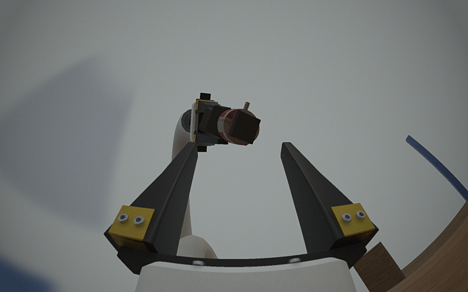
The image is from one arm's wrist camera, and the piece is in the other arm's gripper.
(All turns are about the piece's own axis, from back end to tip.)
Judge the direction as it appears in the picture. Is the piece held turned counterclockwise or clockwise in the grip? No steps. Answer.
clockwise
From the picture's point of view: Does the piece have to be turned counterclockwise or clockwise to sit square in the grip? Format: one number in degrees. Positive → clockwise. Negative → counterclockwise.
-17
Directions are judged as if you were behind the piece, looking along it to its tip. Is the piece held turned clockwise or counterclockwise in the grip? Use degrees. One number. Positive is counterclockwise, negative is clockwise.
17
